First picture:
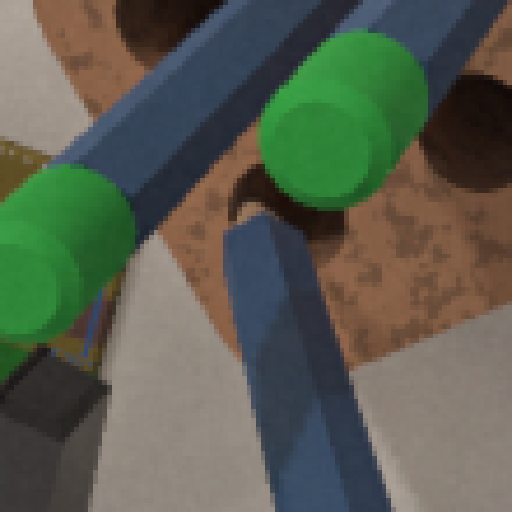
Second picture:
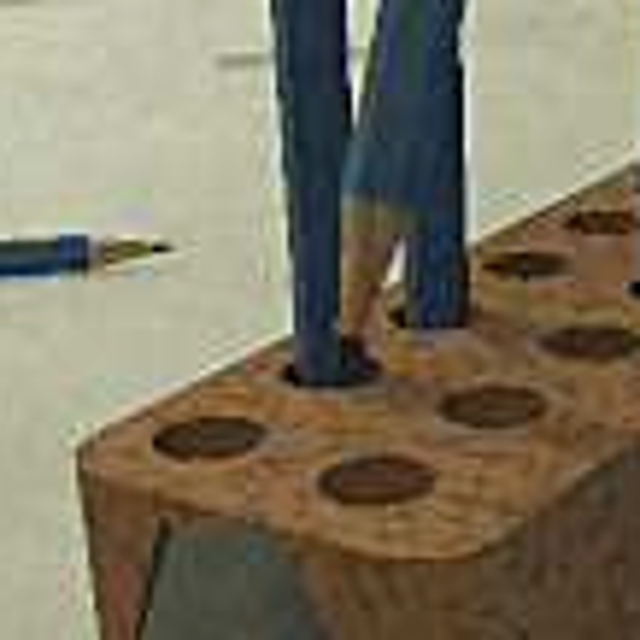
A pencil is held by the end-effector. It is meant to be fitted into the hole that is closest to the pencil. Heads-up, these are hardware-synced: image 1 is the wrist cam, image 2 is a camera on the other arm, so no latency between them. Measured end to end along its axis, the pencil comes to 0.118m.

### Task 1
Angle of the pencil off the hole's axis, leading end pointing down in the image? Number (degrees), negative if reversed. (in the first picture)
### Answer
2
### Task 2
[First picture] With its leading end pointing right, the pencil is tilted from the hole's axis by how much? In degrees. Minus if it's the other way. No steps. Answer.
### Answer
-19
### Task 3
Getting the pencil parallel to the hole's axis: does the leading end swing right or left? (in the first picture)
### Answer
Right
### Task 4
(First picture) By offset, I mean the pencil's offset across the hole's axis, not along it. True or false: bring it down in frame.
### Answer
True
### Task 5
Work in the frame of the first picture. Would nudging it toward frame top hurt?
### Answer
Yes
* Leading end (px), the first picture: (249, 201)
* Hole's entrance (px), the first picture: (287, 216)
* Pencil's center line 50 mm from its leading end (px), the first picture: (300, 389)
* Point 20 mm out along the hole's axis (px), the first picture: (228, 292)
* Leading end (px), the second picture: (340, 378)
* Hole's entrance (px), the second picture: (377, 480)
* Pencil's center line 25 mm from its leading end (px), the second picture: (401, 100)
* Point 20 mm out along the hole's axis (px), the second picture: (365, 268)
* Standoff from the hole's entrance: 8.8 mm
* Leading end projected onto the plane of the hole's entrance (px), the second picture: (346, 466)
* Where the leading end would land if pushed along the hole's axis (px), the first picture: (275, 171)
